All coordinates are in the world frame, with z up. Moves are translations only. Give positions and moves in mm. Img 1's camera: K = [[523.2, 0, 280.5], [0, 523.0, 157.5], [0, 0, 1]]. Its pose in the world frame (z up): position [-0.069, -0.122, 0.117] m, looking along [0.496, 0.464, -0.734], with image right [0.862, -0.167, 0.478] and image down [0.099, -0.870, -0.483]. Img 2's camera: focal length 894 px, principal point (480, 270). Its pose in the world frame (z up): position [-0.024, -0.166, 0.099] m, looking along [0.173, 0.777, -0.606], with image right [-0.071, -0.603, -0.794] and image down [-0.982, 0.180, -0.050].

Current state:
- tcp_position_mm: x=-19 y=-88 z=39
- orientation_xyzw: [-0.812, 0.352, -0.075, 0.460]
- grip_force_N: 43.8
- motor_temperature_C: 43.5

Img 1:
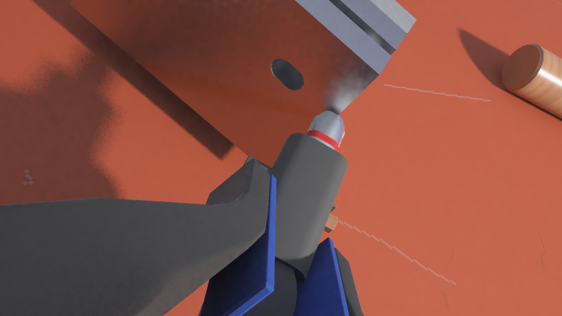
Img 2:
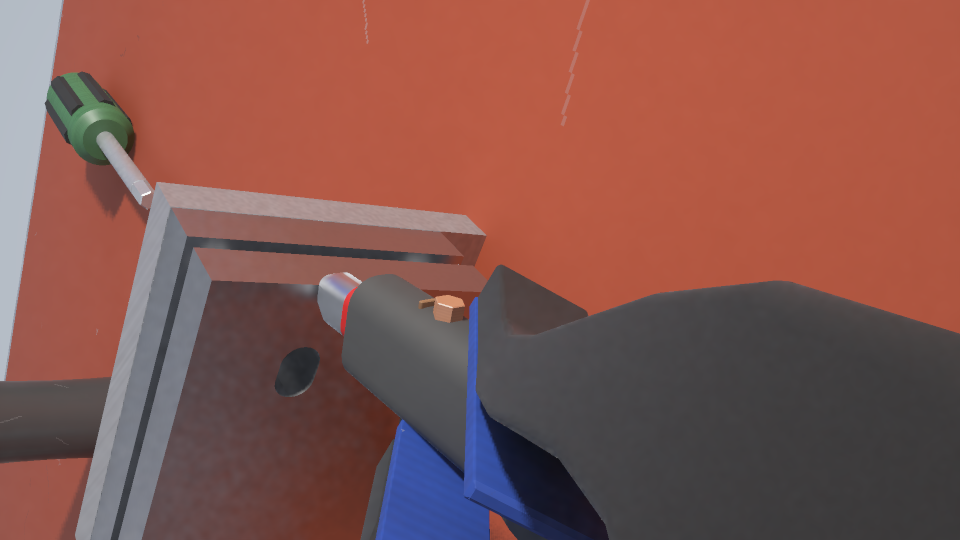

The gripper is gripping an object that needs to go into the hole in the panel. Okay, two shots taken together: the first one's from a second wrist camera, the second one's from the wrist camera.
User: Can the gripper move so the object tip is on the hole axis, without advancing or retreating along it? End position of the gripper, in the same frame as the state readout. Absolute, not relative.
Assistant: x=-29 y=-79 z=39
